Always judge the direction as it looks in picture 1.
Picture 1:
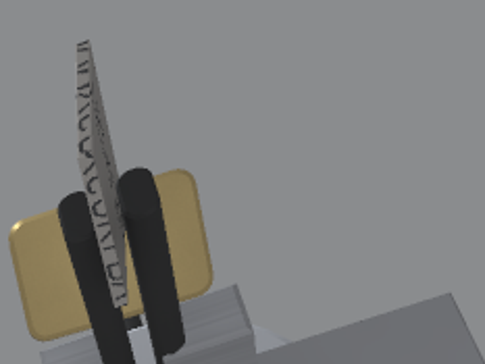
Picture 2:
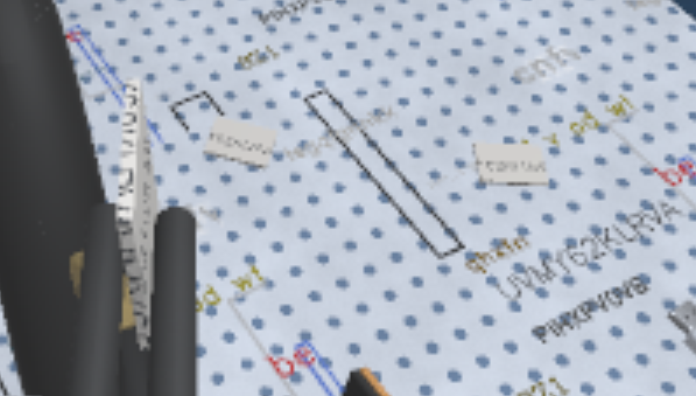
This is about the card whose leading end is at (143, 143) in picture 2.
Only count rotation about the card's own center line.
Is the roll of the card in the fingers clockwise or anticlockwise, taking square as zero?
clockwise
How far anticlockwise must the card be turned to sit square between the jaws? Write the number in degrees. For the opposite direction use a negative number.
+9
